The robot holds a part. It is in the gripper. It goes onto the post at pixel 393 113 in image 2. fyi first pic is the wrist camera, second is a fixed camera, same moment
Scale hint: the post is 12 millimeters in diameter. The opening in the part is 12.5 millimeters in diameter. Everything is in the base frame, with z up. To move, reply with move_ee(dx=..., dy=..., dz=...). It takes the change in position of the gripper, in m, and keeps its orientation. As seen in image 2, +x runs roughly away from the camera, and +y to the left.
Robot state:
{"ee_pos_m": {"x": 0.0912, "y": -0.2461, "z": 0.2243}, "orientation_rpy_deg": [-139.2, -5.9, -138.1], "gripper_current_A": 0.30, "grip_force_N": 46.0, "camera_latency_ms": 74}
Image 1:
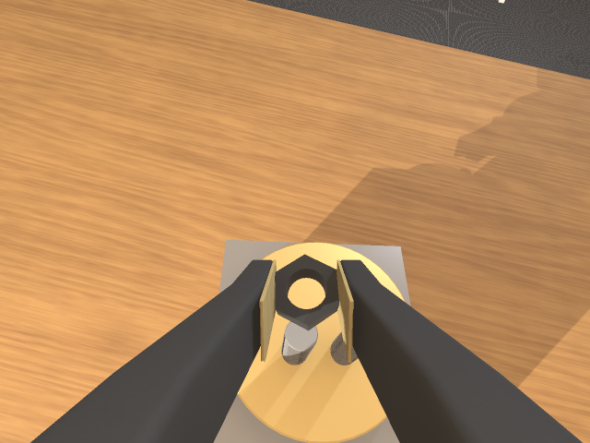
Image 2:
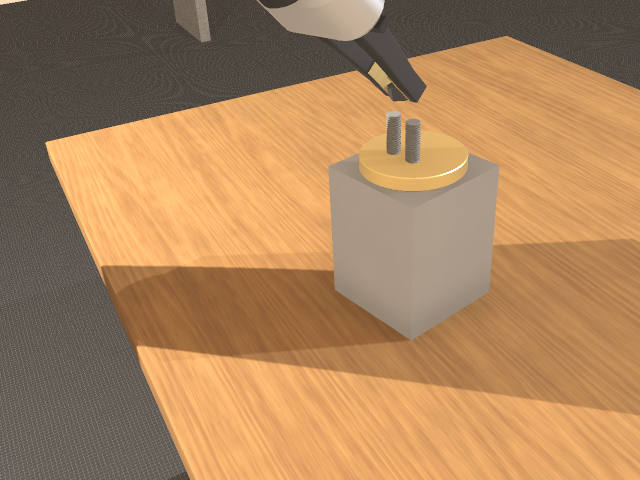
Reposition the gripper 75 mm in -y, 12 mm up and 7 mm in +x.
move_ee(dx=0.0070, dy=-0.0750, dz=0.0120)
